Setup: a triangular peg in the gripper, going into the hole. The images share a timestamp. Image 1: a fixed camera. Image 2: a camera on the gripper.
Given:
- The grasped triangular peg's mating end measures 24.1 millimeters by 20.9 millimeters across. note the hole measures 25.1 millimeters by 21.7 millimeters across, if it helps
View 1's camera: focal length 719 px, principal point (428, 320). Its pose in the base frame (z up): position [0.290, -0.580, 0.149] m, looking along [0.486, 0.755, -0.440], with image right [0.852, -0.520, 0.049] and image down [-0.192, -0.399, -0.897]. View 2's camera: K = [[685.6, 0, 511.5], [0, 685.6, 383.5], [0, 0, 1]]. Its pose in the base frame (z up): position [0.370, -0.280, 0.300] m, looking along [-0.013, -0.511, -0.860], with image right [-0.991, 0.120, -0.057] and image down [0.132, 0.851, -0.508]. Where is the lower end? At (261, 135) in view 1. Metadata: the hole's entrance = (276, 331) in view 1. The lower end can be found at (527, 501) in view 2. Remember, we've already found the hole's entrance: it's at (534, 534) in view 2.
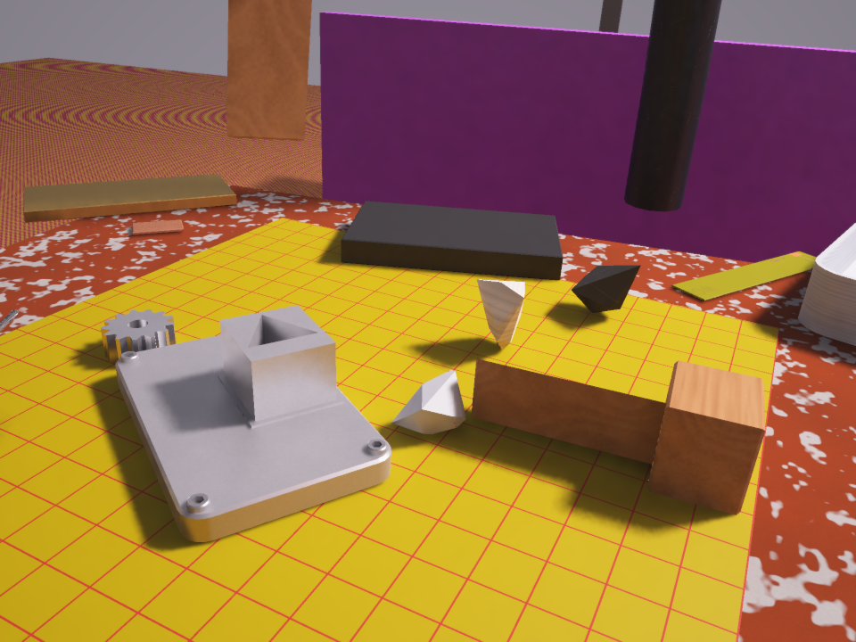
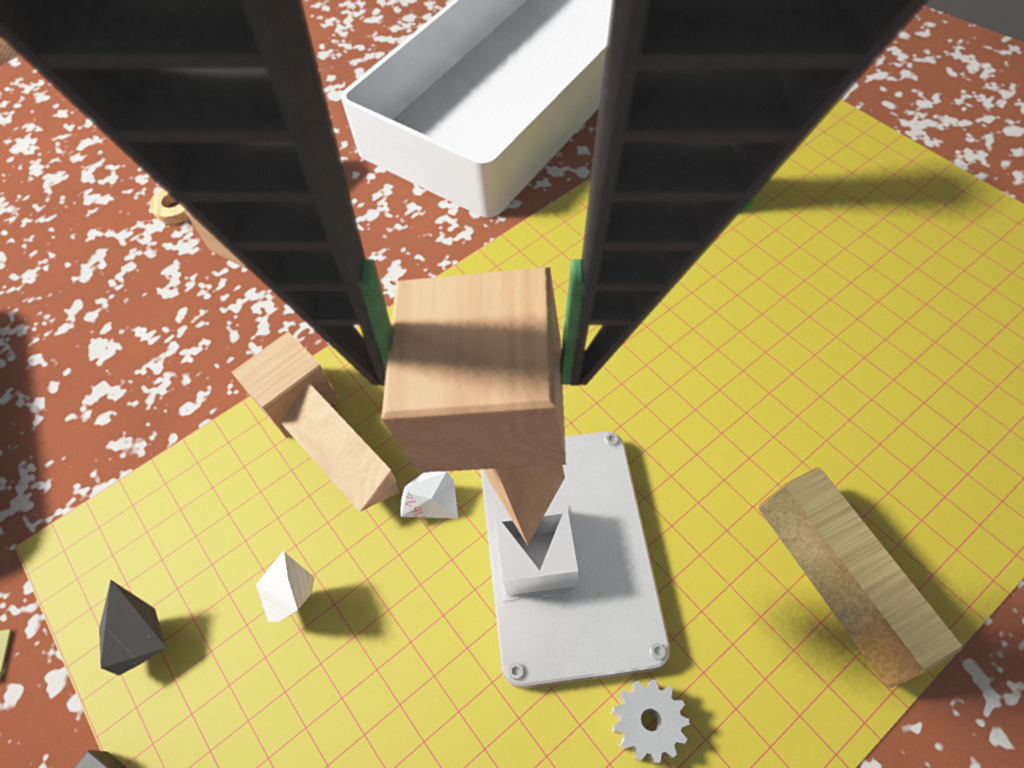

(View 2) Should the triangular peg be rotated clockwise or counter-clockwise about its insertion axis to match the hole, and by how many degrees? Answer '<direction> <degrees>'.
counter-clockwise 7
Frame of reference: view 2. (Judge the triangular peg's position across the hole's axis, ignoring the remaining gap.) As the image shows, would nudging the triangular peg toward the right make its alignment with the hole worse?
No
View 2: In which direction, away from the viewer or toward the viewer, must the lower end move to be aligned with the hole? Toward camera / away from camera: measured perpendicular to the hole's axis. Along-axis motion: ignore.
Away
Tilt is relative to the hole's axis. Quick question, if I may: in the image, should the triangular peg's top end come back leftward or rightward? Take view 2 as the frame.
It should come back 5° rightward.
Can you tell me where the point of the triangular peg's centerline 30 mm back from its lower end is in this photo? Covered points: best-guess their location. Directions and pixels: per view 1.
(264, 34)
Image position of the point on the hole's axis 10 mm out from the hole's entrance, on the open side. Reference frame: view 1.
(275, 304)
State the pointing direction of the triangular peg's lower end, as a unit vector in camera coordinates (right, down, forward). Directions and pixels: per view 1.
[-0.12, 0.91, 0.40]
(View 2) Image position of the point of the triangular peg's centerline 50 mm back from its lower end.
(502, 431)
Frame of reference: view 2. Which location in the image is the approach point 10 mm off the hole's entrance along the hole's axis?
(533, 526)
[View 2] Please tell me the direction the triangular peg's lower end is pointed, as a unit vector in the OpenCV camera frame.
[0.14, 0.49, 0.86]
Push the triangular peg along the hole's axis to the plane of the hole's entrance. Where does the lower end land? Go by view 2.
(533, 561)
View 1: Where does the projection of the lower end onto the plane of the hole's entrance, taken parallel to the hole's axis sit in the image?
(270, 318)
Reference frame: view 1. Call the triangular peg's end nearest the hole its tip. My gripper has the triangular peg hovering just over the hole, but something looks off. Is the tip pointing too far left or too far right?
Too far left.
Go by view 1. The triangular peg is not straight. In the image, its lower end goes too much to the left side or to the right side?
left
